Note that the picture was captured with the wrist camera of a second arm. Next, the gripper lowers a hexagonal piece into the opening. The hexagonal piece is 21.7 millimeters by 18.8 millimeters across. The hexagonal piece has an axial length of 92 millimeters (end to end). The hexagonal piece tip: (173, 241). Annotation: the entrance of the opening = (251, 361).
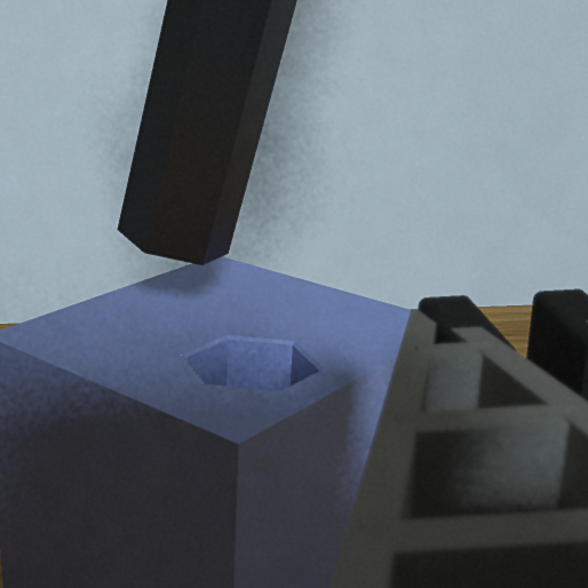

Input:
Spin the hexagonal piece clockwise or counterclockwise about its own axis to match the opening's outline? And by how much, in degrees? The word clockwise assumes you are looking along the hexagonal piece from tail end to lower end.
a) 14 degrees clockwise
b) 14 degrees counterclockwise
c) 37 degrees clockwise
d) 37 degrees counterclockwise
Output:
a

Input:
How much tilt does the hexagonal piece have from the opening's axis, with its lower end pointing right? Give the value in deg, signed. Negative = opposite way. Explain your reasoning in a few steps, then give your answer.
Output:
Lower end at (173, 241)
30 mm back along its center line: (211, 86)
If it were straight, that would be at (174, 80)
The difference has a component of 37.4 px right
At about 5.61 px/mm, that's 37.4 / 5.61 = 6.7 mm
Its tail end leans asin(6.7 / 30) = 13° that way, so its lower end points left
=> -13

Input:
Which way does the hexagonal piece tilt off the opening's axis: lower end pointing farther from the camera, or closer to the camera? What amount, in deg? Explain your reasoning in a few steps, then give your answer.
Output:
If it were straight, the hexagonal piece would be seen about 73° from end-on
It's seen about 71° from end-on
Its tail end leans 73 - 71 = 2° closer to the camera, so its lower end points farther from the camera
=> 2 degrees farther

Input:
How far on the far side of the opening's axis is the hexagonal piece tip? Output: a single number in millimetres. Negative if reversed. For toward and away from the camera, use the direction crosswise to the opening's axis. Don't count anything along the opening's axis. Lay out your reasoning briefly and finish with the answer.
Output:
Lower end at (173, 241), opening at (251, 361)
Gap along the axis ≈ 18.7 mm
Pushed straight in, it lands at (172, 332)
Its miss has a component of 27.3 px farther from the camera
Scale that way ≈ 2.06 px/mm
Offset = 27.3 / 2.06 = 13.3 mm
=> 13.3

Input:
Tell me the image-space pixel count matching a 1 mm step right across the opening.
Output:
5.4

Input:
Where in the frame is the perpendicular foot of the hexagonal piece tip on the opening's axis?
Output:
(255, 265)
